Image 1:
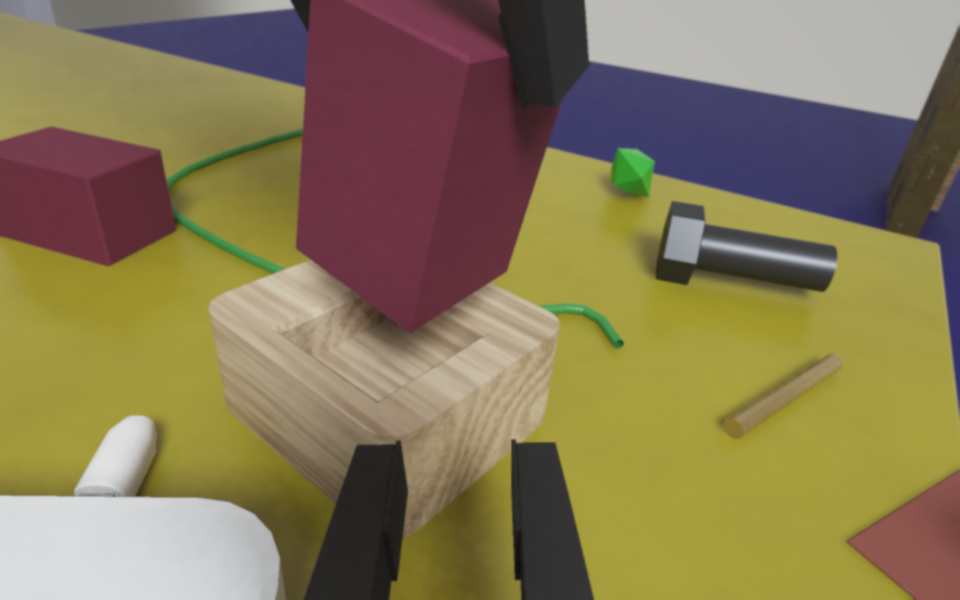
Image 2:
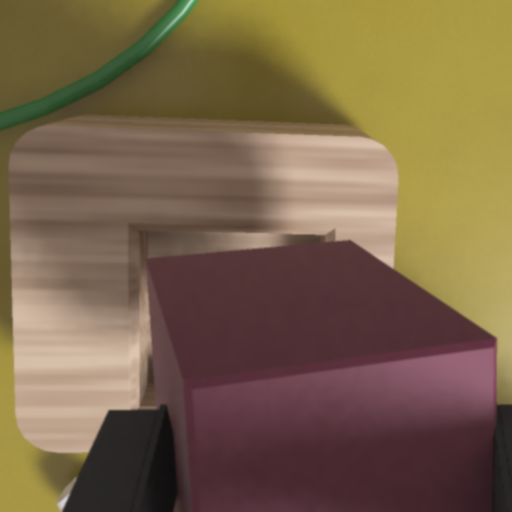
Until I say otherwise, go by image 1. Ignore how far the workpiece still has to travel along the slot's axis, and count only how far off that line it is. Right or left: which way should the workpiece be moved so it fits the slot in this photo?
left
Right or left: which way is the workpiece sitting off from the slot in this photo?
right
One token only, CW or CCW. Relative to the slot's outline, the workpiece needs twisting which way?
CW
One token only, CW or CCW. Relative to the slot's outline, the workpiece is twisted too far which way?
CCW
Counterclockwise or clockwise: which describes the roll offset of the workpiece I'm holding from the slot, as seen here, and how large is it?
Counterclockwise, 4°.
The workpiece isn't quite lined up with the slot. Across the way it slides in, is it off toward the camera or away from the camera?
toward
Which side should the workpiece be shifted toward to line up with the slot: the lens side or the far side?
the far side
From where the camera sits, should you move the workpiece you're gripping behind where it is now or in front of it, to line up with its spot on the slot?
Behind
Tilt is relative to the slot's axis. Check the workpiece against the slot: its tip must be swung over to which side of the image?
Right
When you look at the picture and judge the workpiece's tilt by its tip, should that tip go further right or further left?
The tip should go further right.
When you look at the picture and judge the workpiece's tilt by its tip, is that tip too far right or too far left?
The tip is too far left.
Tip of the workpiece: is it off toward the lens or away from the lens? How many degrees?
Away from the lens, 8°
